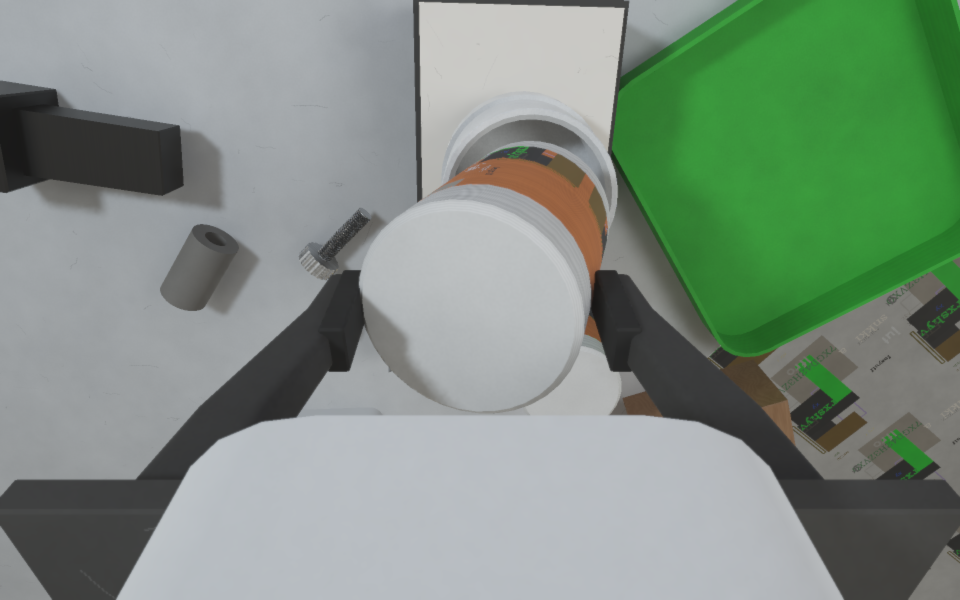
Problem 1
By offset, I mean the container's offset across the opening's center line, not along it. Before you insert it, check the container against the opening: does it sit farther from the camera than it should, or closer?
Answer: Farther
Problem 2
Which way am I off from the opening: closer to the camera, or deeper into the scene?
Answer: Deeper into the scene.
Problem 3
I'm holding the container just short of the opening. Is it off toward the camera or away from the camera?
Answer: It's off away from the camera.
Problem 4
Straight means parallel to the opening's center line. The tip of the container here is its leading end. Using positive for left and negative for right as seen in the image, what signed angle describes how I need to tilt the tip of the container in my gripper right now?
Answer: 15°
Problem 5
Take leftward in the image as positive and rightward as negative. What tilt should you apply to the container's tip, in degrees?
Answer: 15°
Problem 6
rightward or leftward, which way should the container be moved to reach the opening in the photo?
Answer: rightward
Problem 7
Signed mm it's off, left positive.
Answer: 0.8 mm
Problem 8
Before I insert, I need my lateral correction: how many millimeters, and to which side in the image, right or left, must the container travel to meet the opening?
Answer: 0.8 mm, right
